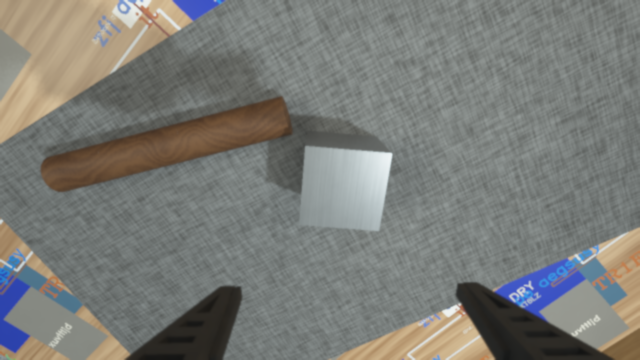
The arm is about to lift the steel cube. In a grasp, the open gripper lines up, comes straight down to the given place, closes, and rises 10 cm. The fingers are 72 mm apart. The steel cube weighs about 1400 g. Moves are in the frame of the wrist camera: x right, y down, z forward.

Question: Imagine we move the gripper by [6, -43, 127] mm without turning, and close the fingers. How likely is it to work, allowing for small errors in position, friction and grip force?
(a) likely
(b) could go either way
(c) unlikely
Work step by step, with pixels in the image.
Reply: Open fingertips: [291, 172] and [390, 171]
Their height above the table: 33 mm
Way in: clear.
The fingers overlap it by 23 mm from their tips.
Width at the pads: 56 mm
Once gripped, the pads press on it about 5° from head-on.
Weight: about 1400 g
Center of mass: [340, 177], 6 mm horizontally from the middle of where it's gripped
The pads can hold that.
Answer: a

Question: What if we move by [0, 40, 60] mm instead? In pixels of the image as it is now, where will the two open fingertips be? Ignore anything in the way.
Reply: [269, 328] and [407, 326]

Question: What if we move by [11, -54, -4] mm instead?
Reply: [272, 129] and [493, 127]
